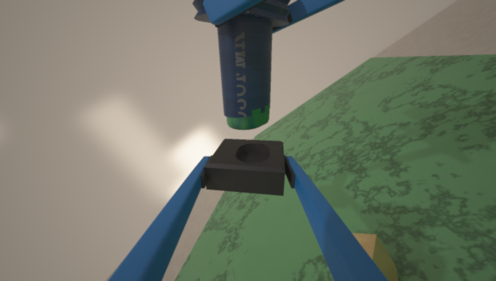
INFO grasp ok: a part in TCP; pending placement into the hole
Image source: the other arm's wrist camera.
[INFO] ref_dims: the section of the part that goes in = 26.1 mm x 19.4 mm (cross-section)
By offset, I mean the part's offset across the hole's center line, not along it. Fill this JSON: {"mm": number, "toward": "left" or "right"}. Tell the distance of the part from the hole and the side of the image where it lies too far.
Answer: {"mm": 3, "toward": "left"}

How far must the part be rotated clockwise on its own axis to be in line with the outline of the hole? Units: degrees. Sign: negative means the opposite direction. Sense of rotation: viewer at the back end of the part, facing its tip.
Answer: -30.3

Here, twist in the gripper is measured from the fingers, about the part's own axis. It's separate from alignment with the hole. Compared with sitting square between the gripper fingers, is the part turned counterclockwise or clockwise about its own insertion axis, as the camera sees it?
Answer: Clockwise

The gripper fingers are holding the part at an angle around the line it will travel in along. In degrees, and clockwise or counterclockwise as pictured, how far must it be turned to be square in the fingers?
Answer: 26.7 degrees, counterclockwise
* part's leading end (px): (248, 122)
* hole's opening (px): (253, 152)
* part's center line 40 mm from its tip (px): (246, 42)
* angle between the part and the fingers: 67.9°
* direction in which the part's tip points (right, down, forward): [0.02, 0.91, 0.41]
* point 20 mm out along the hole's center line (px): (253, 119)
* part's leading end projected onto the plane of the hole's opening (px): (248, 151)
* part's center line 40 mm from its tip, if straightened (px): (247, 42)
